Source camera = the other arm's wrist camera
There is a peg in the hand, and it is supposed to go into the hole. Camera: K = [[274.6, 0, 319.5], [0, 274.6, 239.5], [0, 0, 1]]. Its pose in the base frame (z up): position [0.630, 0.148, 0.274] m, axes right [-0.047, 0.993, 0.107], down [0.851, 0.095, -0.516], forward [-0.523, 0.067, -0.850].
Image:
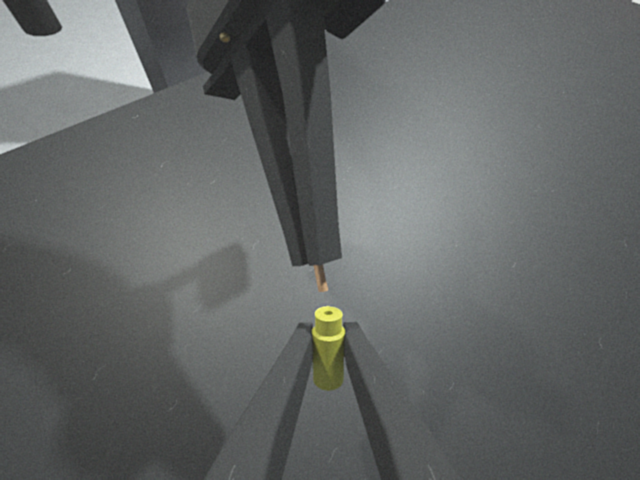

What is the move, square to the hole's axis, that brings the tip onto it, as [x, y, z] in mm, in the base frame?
[1.8, 2.6, 2.2]
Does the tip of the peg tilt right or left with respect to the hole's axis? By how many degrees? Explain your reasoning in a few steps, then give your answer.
Tip at [323, 290]
10 mm back along its center line: [319, 272]
If it were straight, that would be at [323, 272]
The difference has a component of 3.6 px left
At about 1.92 px/mm, that's 3.6 / 1.92 = 1.9 mm
Its back end leans asin(1.9 / 10) = 11° that way, so its tip points right
Answer: right, 11°
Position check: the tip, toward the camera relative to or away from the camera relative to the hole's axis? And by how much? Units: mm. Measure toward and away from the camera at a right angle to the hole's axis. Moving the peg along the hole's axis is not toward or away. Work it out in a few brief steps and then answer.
Tip at [323, 290], hole at [328, 312]
Gap along the axis ≈ 11.5 mm
Pushed straight in, it lands at [323, 310]
Its miss has a component of 2.5 px away from the camera
Scale that way ≈ 0.95 px/mm
Offset = 2.5 / 0.95 = 2.6 mm
Answer: away, 2.6 mm
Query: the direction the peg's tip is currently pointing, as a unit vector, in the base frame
[0.80, 0.28, -0.53]
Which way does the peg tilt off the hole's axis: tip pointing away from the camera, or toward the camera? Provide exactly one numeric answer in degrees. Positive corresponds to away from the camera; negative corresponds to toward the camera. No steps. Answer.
-12
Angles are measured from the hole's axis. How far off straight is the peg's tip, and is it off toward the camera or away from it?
12°, toward the camera
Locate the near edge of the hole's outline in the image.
[328, 315]
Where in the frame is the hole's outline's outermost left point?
[323, 312]
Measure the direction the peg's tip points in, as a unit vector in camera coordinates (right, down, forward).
[0.19, 0.98, 0.05]
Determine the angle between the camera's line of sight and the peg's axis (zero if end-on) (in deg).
77°
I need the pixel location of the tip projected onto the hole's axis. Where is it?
[328, 292]
